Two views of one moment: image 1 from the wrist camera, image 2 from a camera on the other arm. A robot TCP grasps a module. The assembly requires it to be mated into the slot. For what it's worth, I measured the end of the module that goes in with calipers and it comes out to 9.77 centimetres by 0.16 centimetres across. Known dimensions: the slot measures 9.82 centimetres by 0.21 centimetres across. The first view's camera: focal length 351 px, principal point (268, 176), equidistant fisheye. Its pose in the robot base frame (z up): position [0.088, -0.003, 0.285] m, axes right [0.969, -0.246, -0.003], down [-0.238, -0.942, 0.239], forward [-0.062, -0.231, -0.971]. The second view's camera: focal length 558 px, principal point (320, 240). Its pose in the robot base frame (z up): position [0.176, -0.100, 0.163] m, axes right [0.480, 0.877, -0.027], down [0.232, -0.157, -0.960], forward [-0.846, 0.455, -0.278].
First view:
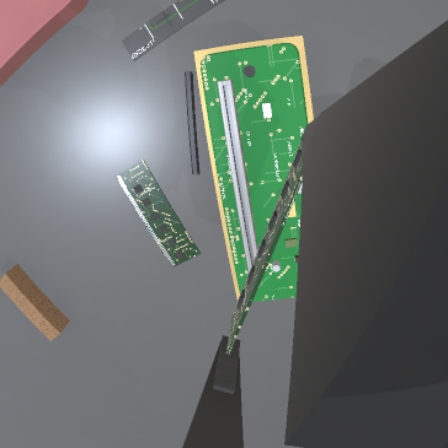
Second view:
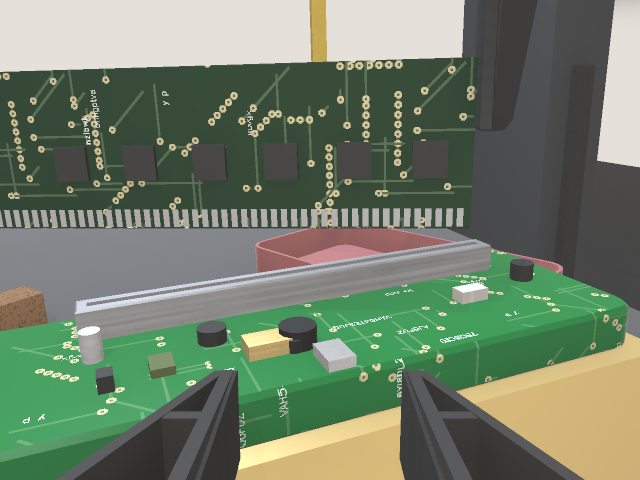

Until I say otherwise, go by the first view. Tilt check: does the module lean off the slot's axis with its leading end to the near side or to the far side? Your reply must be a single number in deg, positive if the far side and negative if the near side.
0
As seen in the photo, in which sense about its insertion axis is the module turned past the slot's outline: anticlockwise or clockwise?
clockwise
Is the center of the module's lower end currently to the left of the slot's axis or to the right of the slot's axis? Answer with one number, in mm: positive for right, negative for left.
+15.5
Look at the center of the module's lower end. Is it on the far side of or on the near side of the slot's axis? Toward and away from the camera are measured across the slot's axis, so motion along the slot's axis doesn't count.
Far side
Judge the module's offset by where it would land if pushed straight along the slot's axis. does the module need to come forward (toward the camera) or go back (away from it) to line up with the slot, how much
forward, 17.9 mm
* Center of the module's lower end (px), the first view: (265, 235)
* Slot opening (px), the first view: (239, 185)
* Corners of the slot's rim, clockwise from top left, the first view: (223, 89), (227, 89), (255, 268), (252, 269)
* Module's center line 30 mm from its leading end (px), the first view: (264, 265)
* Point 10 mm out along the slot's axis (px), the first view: (238, 190)
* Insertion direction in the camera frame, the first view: [0.00, -0.24, 0.97]
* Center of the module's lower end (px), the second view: (222, 227)
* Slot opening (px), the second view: (306, 269)
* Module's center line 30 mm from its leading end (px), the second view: (210, 72)
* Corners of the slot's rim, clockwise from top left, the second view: (97, 301), (467, 242), (472, 244), (97, 304)
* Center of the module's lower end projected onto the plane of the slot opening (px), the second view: (227, 298)
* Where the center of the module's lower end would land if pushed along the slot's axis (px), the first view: (266, 223)
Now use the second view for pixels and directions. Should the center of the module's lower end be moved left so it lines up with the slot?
No
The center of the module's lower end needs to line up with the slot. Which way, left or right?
Right
